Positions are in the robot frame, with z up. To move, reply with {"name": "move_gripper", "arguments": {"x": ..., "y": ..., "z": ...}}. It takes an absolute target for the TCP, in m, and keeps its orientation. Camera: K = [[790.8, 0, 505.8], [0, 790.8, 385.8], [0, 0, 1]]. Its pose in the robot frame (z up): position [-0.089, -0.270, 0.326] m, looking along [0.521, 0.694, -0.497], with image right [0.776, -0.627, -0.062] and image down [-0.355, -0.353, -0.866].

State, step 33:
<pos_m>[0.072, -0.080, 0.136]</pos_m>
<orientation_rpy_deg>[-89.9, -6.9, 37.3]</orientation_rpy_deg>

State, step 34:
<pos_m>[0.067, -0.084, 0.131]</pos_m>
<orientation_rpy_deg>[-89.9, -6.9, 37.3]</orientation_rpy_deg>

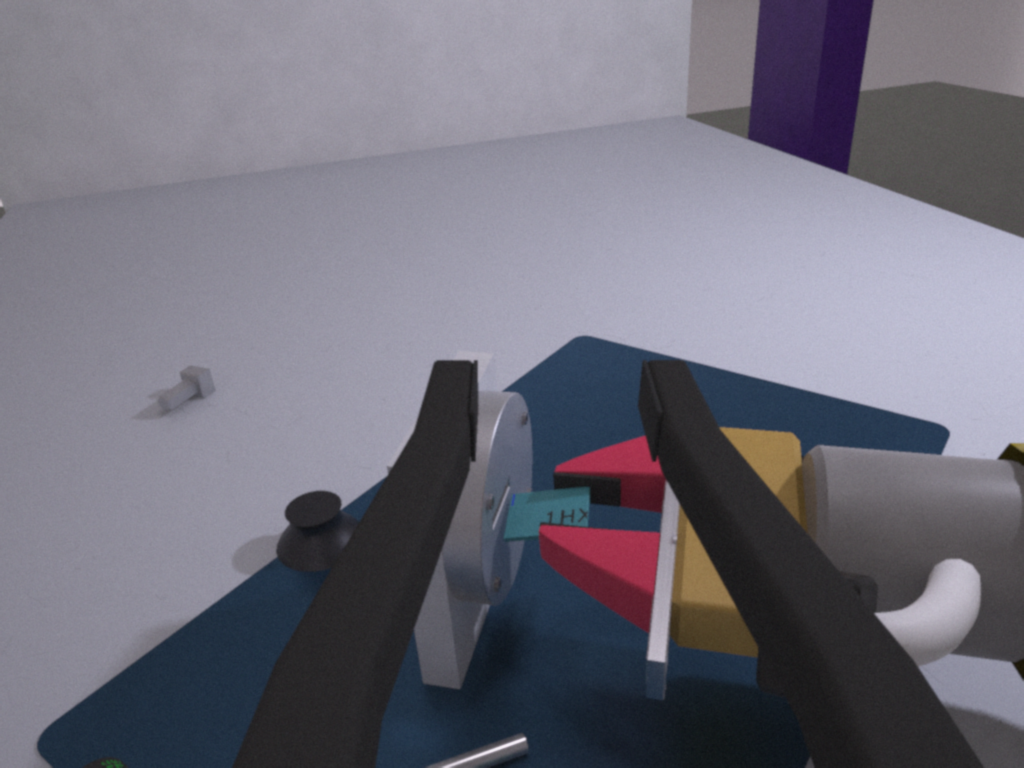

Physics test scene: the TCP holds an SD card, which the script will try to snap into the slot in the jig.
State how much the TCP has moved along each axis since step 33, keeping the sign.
[-0.005, -0.004, -0.005]
